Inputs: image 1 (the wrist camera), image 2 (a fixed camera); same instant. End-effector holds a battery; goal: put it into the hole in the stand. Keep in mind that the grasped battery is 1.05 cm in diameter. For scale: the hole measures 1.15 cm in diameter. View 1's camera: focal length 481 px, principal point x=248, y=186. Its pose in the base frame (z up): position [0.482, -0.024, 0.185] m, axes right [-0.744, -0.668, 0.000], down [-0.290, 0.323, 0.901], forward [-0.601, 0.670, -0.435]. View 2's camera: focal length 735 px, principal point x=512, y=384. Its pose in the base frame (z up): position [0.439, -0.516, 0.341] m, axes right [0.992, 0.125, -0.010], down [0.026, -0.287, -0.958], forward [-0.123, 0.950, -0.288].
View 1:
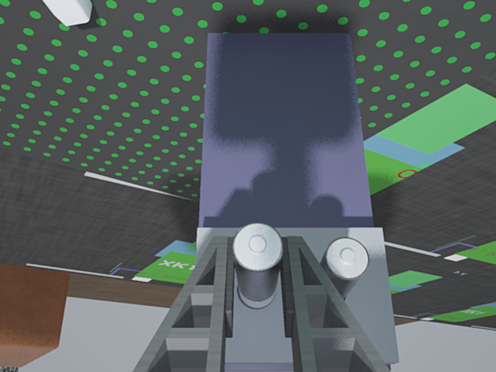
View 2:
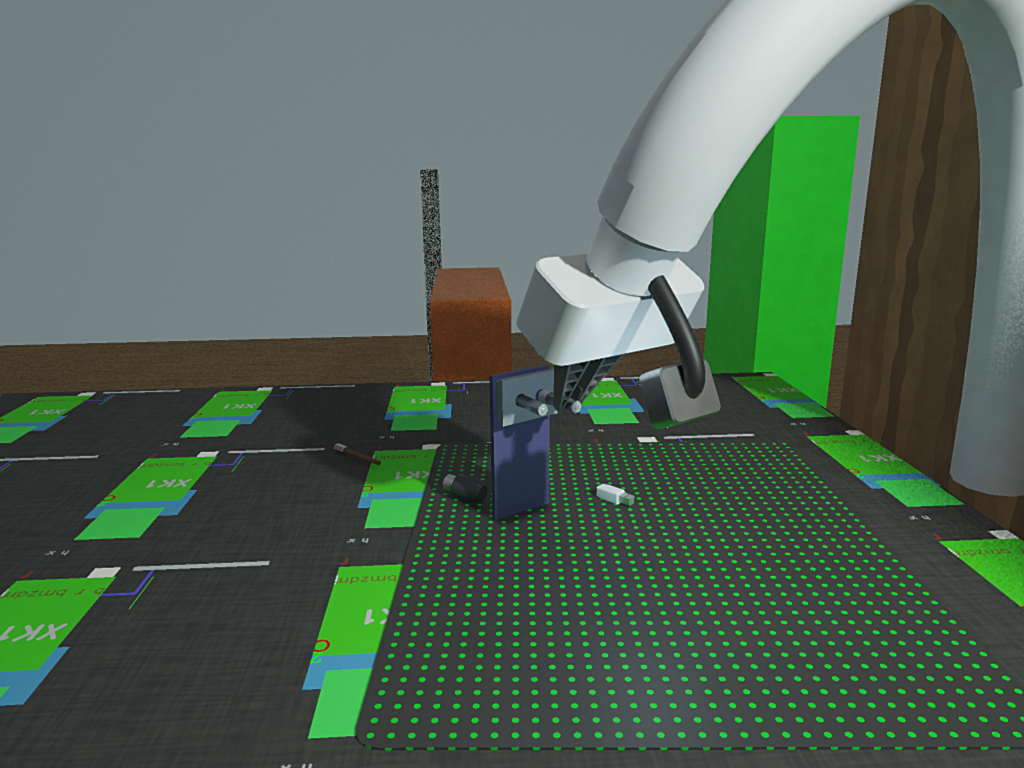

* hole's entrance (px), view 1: x=256, y=289
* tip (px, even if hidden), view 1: x=257, y=289
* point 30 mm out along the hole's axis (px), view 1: x=258, y=259
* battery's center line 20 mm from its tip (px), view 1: x=257, y=273
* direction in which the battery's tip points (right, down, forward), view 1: [0.02, 0.40, 0.92]
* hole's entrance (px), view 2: x=540, y=395
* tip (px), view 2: x=542, y=395
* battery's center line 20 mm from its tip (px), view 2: x=557, y=400
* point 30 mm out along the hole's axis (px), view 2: x=562, y=404
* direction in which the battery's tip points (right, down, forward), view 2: [-0.58, -0.19, 0.79]
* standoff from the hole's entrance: 3.1 mm
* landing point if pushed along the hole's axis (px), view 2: x=540, y=395
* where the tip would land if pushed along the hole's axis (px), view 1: x=257, y=292

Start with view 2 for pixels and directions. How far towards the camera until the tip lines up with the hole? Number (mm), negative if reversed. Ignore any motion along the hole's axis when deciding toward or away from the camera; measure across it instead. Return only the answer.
-0.5

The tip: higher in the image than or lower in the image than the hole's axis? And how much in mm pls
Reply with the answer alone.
0.5 mm higher

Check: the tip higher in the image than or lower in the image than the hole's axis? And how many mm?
0.5 mm higher
